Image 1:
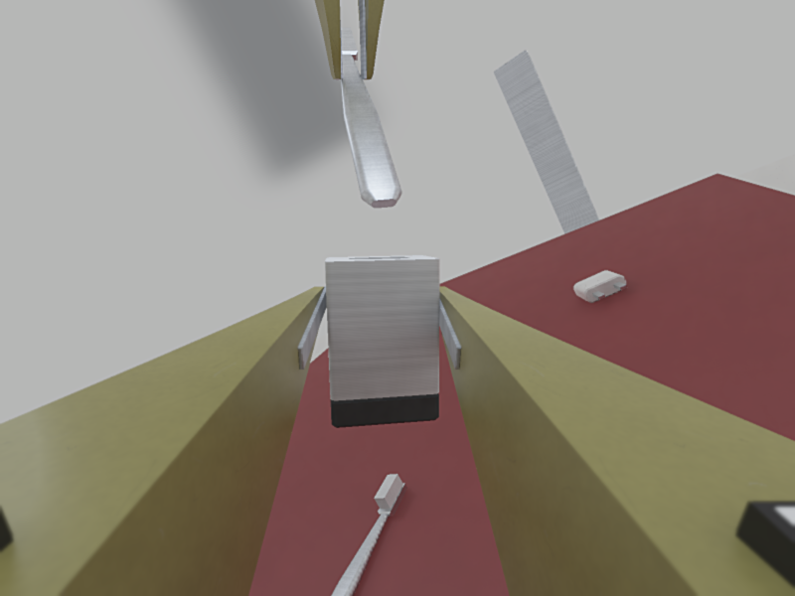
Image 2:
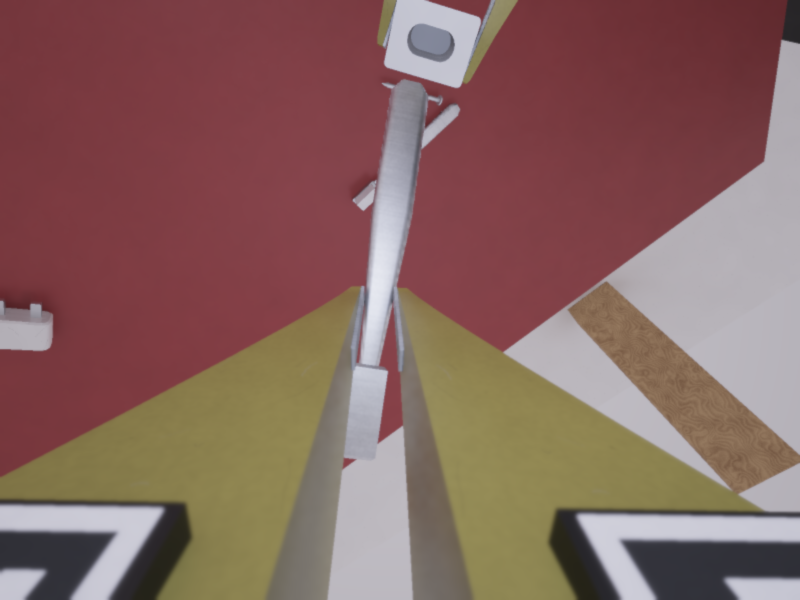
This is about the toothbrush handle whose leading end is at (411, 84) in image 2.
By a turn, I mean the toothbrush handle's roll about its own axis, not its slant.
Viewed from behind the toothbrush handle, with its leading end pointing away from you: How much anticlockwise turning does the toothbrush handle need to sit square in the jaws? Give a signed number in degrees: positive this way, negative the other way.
+6
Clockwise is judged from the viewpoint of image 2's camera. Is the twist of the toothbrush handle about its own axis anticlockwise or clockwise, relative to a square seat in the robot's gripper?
clockwise
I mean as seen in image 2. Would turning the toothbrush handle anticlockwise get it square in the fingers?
yes
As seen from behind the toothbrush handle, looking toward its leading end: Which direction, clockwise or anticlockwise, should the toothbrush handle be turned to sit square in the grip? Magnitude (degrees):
anticlockwise, 6°
